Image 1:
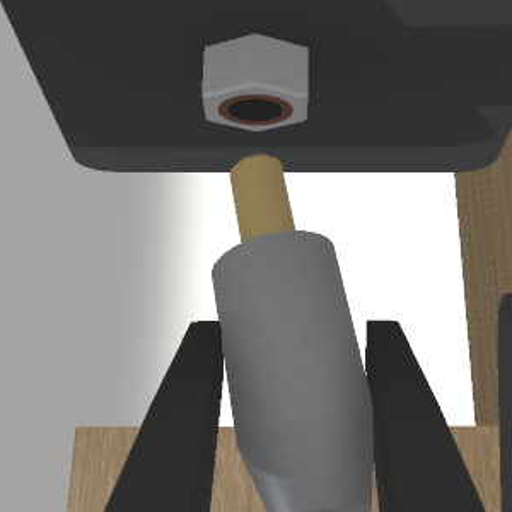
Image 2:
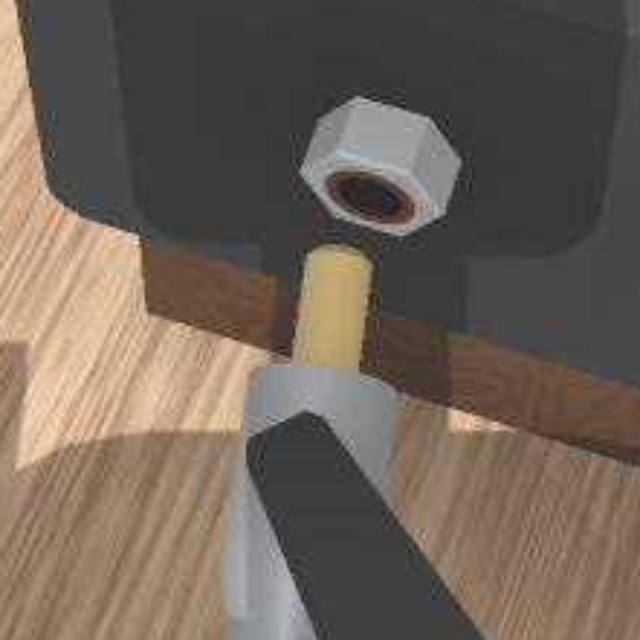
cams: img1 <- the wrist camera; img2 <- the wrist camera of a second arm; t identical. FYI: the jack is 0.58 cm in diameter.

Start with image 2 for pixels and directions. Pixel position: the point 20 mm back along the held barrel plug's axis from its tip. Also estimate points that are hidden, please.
(307, 496)
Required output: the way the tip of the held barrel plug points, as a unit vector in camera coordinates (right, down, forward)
[0.13, -0.89, 0.43]
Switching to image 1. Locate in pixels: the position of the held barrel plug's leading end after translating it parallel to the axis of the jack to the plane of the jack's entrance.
(255, 112)
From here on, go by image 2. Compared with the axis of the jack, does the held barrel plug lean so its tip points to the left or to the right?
Left
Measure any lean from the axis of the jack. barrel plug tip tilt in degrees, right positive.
-11.8
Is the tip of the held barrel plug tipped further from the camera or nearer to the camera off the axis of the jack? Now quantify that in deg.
10.0° nearer
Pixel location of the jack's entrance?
(369, 197)
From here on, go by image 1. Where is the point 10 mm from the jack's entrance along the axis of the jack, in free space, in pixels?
(253, 202)
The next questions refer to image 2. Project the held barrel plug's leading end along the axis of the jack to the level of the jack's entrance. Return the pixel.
(361, 194)
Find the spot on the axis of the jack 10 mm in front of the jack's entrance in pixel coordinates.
(333, 299)
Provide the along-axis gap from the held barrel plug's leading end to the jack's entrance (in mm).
6
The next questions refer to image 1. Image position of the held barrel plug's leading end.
(254, 164)
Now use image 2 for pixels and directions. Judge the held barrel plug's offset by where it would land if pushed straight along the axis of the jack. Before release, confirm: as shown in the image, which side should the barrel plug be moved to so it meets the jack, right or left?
Right
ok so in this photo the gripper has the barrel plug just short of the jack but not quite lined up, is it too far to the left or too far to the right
too far to the left
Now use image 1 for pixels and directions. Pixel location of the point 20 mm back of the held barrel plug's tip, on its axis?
(292, 356)
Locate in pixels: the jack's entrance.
(255, 110)
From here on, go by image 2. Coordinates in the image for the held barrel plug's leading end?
(340, 252)
